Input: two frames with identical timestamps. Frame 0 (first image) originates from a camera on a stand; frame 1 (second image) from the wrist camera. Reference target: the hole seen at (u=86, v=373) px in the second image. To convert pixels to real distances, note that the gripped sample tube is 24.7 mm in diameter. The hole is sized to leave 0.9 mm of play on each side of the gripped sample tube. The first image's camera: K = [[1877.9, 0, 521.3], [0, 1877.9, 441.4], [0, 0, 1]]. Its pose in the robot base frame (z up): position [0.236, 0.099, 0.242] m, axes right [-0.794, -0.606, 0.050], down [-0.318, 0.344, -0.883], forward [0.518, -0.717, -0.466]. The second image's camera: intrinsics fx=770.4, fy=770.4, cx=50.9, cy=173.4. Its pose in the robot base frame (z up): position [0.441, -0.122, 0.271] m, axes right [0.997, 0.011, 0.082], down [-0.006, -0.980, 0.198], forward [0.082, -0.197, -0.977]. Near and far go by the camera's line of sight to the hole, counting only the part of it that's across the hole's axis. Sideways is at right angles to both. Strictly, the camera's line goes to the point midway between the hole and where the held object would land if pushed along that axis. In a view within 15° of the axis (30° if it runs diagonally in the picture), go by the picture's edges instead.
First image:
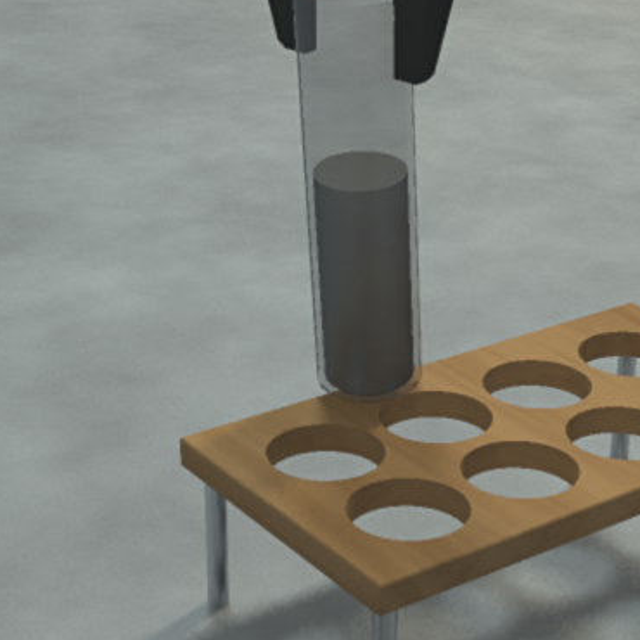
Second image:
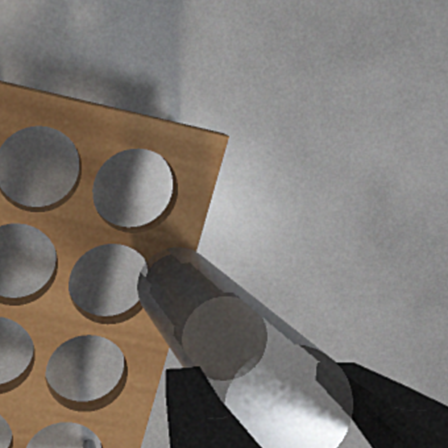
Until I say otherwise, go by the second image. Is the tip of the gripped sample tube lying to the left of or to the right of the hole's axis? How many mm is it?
37.2 mm right

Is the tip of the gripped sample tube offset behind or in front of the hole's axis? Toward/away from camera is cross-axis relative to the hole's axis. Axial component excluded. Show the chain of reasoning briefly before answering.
The second image: tip at (176, 285), hole at (86, 373)
The first image: tip at (369, 377), hole at (537, 383)
Let g be the gap along the axis, d the offset away from the second image's camera, and s the offset to the right in the second image
s ≈ 37.2 mm
In the second image it looks -18.1 mm out along the axis: 0.45 g + 0.88 d - 0.14 s = -18.1
In the first image it looks -1.0 mm out along the axis: 0.9 g + 0.43 d + 0.08 s = -1.0
Solving: g = 3.4 mm, d = -16.4 mm
=> In front

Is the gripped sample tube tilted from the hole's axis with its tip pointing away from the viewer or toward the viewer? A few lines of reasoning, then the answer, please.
Tip at (176, 285)
50 mm back along its center line: (220, 334)
If it were straight, that would be at (224, 354)
The difference has a component of 18.8 px toward the viewer
At about 3.7 px/mm, that's 18.8 / 3.7 = 5.1 mm
Its rear end leans asin(5.1 / 50) = 6° that way, so its tip points away from the viewer
=> Away
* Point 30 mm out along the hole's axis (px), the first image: (544, 268)
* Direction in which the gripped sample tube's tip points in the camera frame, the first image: [-0.01, 0.84, 0.55]
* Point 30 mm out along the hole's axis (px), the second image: (100, 421)
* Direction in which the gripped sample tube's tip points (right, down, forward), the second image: [-0.06, -0.10, 0.99]
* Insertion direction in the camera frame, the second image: [-0.08, -0.20, 0.98]
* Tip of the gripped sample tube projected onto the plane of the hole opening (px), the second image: (173, 281)
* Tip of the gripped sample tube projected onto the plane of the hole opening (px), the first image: (369, 390)
